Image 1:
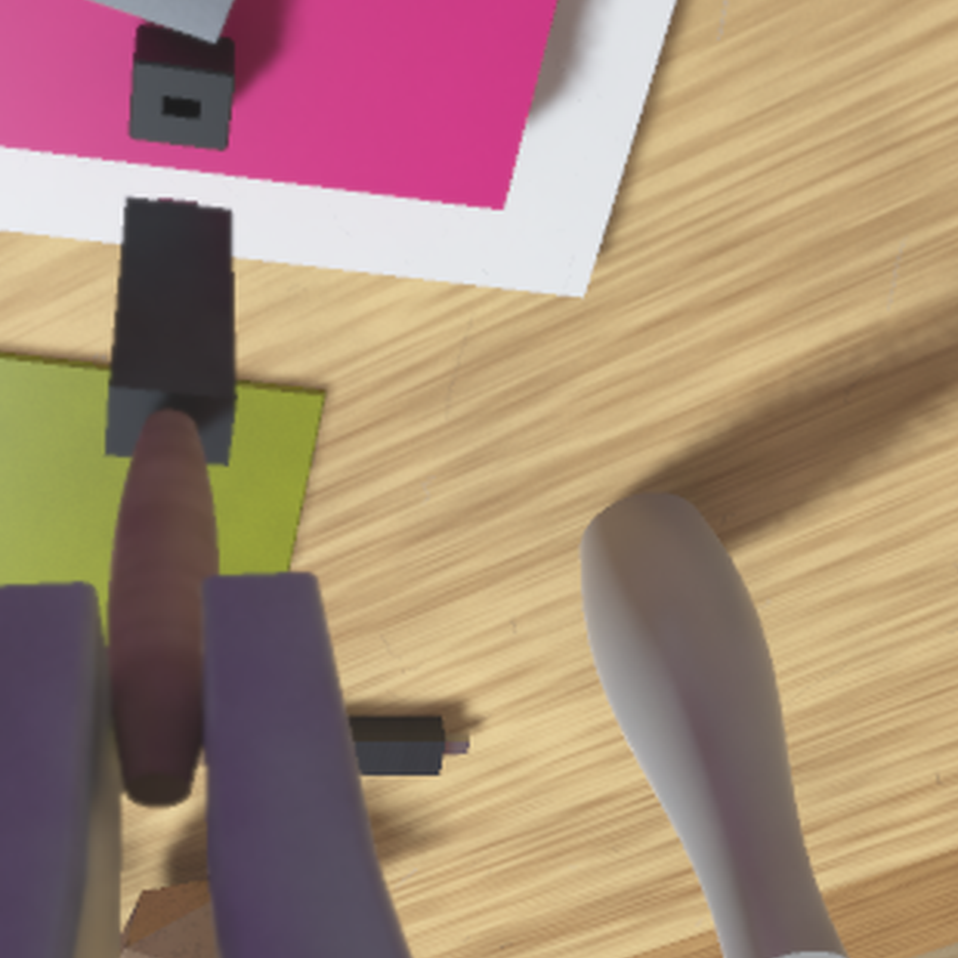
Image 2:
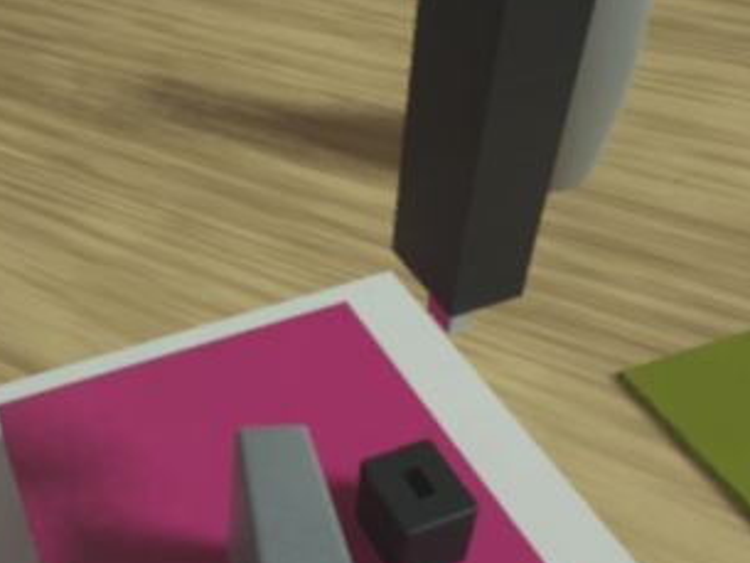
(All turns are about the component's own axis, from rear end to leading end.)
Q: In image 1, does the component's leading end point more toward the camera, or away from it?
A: Away
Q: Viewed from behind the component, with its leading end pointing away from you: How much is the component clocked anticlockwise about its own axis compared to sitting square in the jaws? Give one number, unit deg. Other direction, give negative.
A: -8
